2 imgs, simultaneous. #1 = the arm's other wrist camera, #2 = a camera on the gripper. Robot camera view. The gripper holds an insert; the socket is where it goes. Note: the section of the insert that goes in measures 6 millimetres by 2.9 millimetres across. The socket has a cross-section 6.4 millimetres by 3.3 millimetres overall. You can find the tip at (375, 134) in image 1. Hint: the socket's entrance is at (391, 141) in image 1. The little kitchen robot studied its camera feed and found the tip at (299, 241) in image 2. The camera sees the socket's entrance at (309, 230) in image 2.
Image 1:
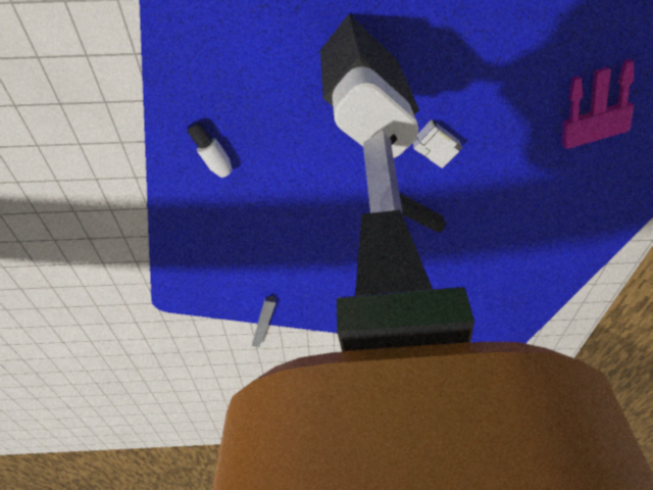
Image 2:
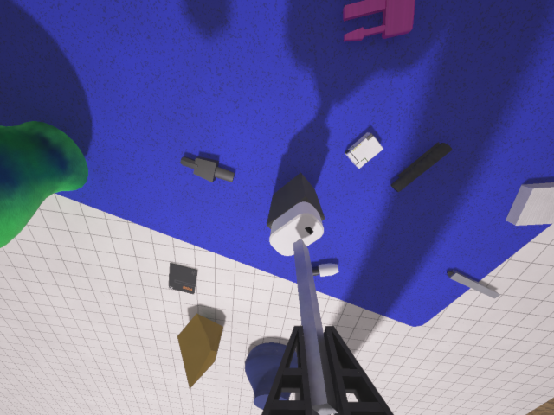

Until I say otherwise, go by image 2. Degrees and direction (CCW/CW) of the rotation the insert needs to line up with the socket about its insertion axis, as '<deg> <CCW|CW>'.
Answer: 11 CCW
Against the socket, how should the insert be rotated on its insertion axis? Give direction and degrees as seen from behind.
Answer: Anticlockwise 11°
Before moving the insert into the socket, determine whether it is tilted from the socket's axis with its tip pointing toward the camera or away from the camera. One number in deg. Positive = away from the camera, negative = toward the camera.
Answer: -3
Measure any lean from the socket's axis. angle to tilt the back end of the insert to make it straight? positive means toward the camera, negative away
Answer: +3°
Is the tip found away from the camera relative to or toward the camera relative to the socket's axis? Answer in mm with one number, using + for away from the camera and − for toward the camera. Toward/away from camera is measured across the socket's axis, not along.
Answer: 5.0
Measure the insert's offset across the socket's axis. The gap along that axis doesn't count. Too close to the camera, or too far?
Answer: Too far.
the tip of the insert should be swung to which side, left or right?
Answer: right
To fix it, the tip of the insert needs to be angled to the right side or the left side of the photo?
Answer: It needs to be angled to the right side.
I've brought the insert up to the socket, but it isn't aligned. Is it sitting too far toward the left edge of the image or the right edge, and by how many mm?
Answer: The left edge, 6.6 mm
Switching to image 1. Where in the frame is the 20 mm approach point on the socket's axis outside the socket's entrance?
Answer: (399, 168)
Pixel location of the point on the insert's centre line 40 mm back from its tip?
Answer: (384, 200)
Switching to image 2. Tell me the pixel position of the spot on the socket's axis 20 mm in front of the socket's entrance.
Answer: (313, 251)
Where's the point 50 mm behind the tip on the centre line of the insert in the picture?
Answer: (311, 323)
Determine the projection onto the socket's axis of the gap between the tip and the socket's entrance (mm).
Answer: 2.9 mm
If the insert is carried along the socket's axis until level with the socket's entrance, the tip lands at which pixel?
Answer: (299, 238)
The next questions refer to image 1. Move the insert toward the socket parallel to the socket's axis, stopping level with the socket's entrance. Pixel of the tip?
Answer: (375, 130)
